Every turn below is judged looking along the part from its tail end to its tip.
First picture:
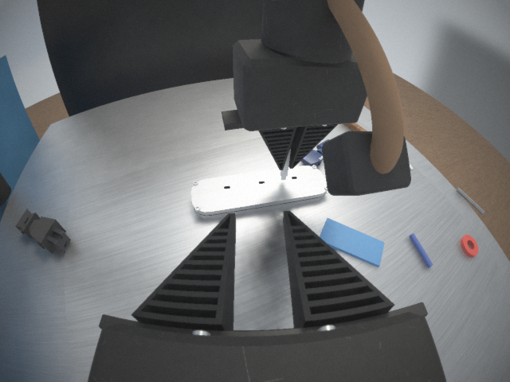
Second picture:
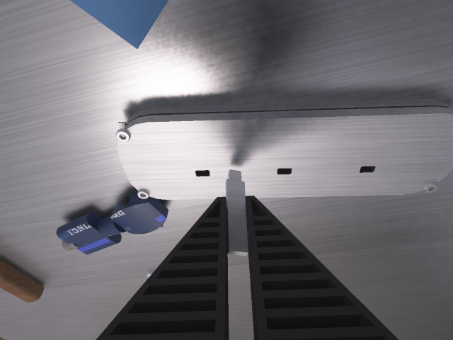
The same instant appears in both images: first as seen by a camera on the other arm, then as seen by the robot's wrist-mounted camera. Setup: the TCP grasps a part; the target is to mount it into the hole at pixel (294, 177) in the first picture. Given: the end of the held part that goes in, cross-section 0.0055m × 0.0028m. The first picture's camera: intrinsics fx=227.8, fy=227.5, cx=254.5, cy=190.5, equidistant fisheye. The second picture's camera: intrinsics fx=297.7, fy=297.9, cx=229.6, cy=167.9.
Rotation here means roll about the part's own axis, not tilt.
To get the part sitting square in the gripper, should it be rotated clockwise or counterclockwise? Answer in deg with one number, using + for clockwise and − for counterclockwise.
-16

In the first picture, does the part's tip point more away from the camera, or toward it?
Away
